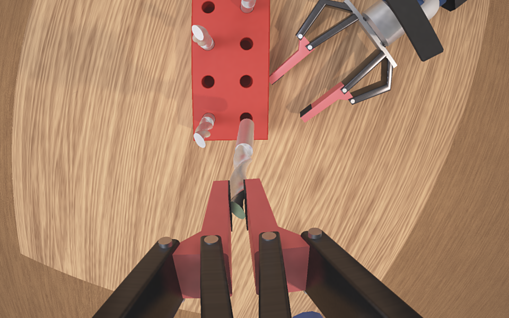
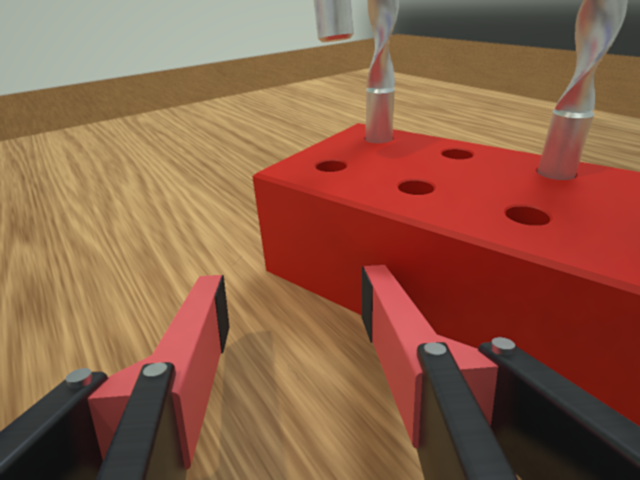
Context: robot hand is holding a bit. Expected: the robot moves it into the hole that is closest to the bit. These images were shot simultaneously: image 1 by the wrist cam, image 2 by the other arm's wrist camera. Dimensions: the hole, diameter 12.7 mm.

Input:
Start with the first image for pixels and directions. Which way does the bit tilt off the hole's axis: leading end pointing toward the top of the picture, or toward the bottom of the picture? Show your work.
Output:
Leading end at (247, 124)
50 mm back along its center line: (243, 151)
If it were straight, that would be at (251, 139)
The difference has a component of 12.2 px toward the bottom of the picture
At about 1.42 px/mm, that's 12.2 / 1.42 = 8.6 mm
Its tail end leans asin(8.6 / 50) = 10° that way, so its leading end points toward the top of the picture
Answer: up
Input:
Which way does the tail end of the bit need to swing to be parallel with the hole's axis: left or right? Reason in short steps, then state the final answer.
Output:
Leading end at (247, 124)
50 mm back along its center line: (243, 151)
If it were straight, that would be at (251, 139)
The difference has a component of 7.3 px left
At about 1.47 px/mm, that's 7.3 / 1.47 = 5.0 mm
Its tail end leans asin(5.0 / 50) = 6° that way, so its leading end points right
Answer: right
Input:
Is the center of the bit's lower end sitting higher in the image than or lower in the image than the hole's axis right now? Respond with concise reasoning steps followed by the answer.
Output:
Leading end at (247, 124), hole at (246, 118)
Gap along the axis ≈ 45.9 mm
Pushed straight in, it lands at (244, 116)
Its miss has a component of 2.7 px toward the top of the picture
Scale that way ≈ 0.98 px/mm
Offset = 2.7 / 0.98 = 2.8 mm
Answer: higher
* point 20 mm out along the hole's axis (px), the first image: (247, 122)
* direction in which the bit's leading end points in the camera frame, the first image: [0.02, -0.47, 0.88]
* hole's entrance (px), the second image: (331, 165)
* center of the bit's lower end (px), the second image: (336, 40)
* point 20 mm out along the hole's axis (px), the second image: (329, 115)
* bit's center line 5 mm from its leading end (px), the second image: (334, 24)
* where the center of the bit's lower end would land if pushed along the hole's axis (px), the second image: (339, 165)
